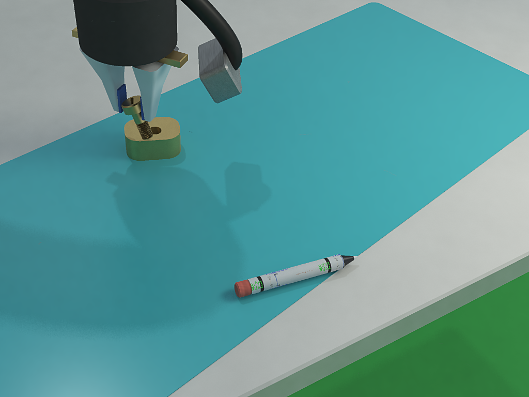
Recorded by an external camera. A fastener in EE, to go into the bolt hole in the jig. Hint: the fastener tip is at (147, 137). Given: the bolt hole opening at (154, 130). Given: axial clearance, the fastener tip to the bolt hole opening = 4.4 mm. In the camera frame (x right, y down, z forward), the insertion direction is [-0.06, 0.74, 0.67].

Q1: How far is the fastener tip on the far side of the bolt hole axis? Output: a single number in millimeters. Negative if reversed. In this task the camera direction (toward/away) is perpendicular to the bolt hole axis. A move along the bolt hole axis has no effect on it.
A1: -14
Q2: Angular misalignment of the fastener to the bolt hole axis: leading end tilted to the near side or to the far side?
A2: Near side
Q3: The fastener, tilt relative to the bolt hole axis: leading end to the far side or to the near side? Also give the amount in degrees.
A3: Near side, 11.2 deg
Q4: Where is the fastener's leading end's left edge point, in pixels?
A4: (142, 139)
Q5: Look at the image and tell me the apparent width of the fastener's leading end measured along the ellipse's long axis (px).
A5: 12 px
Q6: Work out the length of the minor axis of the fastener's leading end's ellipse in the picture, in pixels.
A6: 5 px
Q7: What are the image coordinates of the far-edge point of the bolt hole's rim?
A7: (154, 126)
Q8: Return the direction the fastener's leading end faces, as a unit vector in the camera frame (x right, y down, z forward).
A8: [0.28, 0.79, 0.54]
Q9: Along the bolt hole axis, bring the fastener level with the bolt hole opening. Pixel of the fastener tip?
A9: (148, 141)
